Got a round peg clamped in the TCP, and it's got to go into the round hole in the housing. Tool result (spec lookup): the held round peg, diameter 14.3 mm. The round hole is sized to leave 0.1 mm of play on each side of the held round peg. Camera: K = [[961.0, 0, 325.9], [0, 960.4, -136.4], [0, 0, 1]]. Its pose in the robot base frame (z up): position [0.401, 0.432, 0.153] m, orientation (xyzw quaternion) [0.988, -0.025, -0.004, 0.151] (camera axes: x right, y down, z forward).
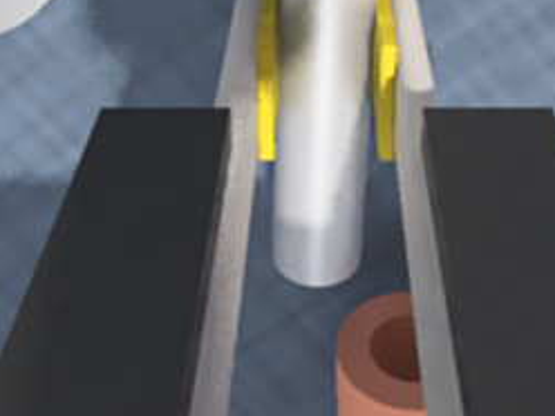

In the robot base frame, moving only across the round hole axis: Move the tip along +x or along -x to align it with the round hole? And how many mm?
+x, 15.6 mm

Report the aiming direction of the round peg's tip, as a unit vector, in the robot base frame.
[-0.09, -1.00, -0.03]

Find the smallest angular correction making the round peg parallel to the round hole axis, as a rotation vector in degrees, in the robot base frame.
[-2, 0, 4]

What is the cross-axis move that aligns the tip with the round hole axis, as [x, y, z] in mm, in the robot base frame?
[15.6, -0.5, 1.1]

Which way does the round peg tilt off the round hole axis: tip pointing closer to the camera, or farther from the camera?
farther

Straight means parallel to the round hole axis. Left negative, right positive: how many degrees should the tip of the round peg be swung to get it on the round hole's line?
4°

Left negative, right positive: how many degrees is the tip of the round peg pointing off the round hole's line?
-4°
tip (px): (316, 253)
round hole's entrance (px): (412, 347)
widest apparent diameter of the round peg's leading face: 88 px
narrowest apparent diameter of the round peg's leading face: 62 px
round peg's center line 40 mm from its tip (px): (326, 36)
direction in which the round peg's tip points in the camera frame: [-0.04, 0.94, 0.33]
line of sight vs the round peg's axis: 49°
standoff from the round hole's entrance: 18.3 mm
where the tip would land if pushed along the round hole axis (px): (319, 343)
